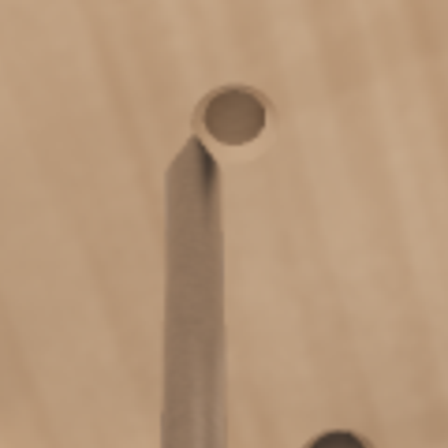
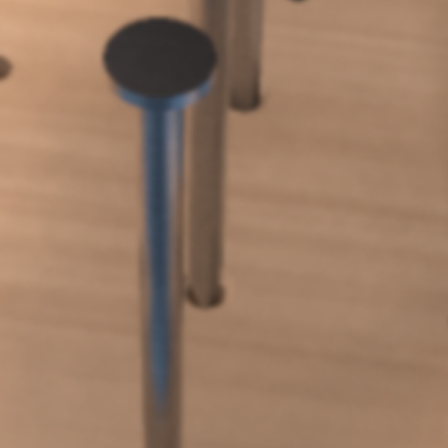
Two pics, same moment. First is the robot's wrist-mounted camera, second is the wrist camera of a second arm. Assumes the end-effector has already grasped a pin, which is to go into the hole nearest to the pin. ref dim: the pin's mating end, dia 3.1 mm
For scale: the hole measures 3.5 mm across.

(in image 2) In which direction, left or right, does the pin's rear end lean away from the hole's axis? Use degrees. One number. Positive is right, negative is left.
0
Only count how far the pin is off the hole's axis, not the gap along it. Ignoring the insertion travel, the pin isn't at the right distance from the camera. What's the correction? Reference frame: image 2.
Move it farther from the camera.
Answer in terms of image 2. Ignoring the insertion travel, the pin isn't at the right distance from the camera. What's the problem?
It's too close to the camera.
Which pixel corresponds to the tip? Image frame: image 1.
[194, 138]
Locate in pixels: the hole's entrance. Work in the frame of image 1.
[235, 124]
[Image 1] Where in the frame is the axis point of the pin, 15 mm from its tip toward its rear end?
[194, 271]
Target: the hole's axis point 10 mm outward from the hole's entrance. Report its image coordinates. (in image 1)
[237, 209]
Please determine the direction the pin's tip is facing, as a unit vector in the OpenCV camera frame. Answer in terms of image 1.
[0.00, -0.55, 0.84]
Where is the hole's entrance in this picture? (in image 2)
[206, 288]
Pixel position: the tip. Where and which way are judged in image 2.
[204, 308]
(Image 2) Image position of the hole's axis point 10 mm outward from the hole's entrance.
[208, 212]
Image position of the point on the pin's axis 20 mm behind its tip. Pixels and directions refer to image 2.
[207, 148]
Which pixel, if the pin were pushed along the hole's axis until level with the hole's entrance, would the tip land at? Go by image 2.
[204, 309]
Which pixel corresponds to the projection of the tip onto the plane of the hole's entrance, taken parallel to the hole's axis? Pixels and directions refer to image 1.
[194, 136]
